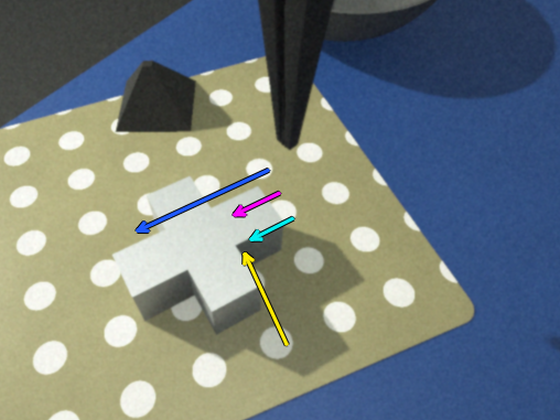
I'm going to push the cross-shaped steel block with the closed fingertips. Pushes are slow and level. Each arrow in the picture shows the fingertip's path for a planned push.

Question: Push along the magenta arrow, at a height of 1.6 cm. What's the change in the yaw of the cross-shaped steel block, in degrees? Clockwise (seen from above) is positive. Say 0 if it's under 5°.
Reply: -6

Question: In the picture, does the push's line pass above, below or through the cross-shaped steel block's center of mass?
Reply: Above it

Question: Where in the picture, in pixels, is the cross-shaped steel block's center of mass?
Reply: [202, 252]

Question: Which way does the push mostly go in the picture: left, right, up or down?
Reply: left
